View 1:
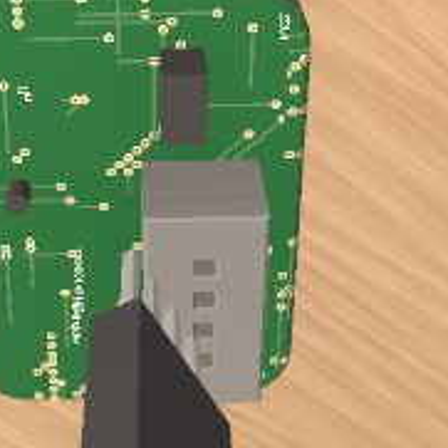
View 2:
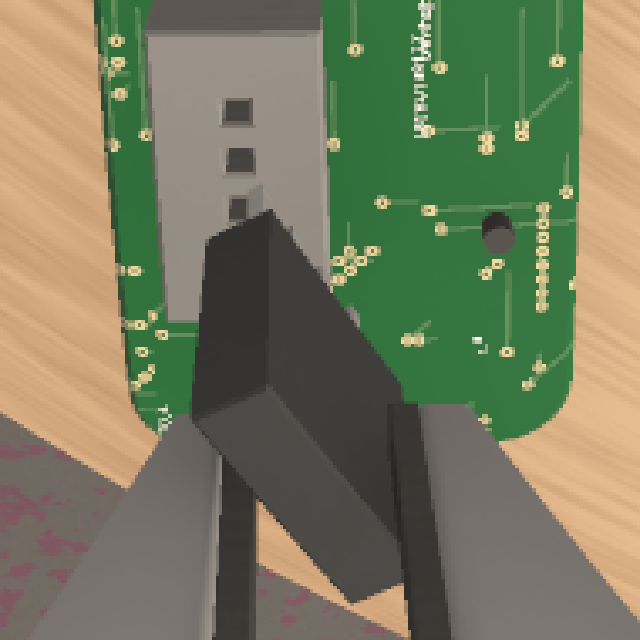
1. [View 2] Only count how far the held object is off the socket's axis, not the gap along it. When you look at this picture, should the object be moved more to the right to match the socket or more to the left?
left
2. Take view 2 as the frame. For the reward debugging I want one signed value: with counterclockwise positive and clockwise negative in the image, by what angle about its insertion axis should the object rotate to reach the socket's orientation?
-29°
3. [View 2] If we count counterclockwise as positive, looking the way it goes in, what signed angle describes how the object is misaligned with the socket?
29°
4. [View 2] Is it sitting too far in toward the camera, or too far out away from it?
Too far out away from it
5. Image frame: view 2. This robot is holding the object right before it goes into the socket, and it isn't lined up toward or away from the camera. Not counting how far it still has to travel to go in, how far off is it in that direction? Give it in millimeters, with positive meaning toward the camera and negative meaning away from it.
-5.3 mm
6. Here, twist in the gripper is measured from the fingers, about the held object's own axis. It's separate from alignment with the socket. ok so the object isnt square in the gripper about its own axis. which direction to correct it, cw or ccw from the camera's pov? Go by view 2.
cw
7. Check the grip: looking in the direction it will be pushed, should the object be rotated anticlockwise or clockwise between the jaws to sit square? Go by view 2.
It should be rotated clockwise between the jaws.
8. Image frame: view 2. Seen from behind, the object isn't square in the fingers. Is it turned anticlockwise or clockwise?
anticlockwise
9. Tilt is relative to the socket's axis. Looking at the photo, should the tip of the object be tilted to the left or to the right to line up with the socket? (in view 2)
To the right.
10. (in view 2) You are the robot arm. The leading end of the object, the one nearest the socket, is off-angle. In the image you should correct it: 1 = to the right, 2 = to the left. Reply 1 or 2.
1
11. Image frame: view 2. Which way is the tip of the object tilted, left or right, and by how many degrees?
Left, 2 degrees
